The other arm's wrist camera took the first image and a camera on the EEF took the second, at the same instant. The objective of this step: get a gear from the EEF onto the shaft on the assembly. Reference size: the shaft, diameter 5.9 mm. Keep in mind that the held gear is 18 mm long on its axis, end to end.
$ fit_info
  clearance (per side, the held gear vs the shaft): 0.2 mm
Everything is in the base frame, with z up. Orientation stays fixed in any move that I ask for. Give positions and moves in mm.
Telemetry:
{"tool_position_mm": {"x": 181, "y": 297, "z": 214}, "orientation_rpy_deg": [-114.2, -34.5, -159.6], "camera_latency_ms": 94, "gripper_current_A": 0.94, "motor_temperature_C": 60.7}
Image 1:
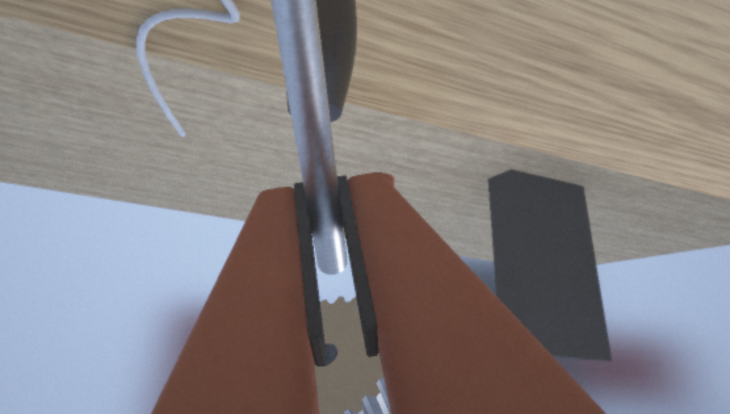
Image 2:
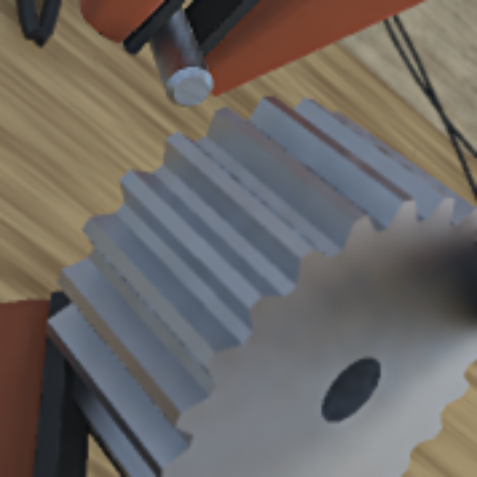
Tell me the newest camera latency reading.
94 ms
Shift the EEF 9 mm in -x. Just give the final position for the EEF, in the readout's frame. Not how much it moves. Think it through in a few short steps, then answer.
Now at {"x": 181, "y": 297, "z": 214}
Move by {"x": -9, "y": 0, "z": 0}
x: 181 - 9 = 172
y: 297 + 0 = 297
z: 214 + 0 = 214
So: {"x": 172, "y": 297, "z": 214}
